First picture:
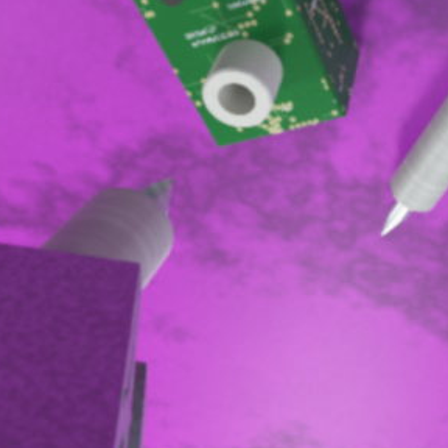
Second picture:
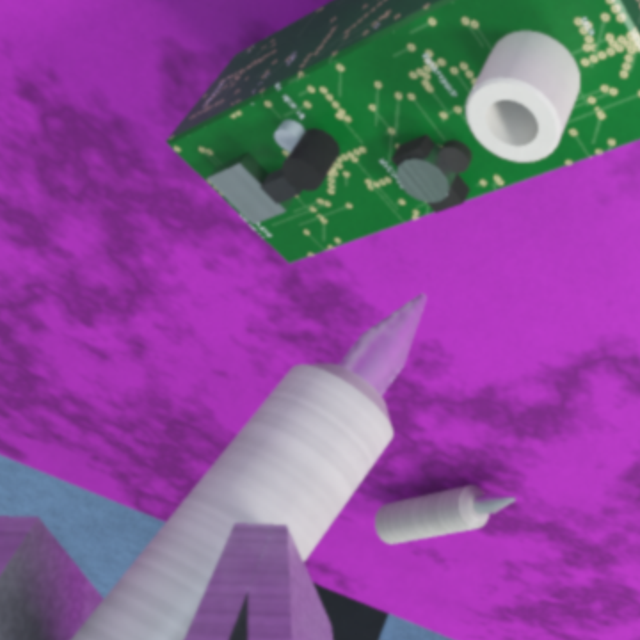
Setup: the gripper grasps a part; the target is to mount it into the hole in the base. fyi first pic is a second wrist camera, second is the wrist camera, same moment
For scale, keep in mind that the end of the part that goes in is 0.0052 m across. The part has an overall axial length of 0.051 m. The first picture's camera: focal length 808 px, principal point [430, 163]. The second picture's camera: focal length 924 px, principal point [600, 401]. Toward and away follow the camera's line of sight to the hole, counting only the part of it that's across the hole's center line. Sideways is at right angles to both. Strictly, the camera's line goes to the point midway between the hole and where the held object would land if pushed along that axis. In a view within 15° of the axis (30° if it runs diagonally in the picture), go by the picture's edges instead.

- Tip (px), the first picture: [170, 179]
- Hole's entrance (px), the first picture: [236, 99]
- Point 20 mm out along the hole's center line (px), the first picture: [205, 173]
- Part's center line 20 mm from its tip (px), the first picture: [109, 250]
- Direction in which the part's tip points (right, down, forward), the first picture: [0.06, -0.39, 0.92]
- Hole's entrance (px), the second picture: [512, 123]
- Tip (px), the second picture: [423, 296]
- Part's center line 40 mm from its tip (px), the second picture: [169, 630]
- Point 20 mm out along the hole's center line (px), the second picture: [459, 238]
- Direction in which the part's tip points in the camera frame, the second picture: [0.44, -0.76, 0.48]
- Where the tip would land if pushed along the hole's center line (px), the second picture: [494, 144]
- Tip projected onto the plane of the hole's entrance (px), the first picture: [216, 82]

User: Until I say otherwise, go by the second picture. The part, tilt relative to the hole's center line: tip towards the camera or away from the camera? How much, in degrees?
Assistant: Towards, 9.9 deg

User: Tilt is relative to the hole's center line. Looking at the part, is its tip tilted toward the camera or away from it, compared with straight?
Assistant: toward

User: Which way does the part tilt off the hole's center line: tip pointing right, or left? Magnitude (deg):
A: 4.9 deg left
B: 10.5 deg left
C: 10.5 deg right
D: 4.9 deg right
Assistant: C

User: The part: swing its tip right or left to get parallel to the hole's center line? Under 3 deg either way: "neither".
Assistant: Left

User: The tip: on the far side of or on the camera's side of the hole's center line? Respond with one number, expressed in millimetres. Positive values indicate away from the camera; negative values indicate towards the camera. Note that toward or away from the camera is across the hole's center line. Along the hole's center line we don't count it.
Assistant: +4.2

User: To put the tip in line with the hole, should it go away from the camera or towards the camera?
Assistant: Towards

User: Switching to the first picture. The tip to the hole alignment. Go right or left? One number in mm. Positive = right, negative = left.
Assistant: +4.0
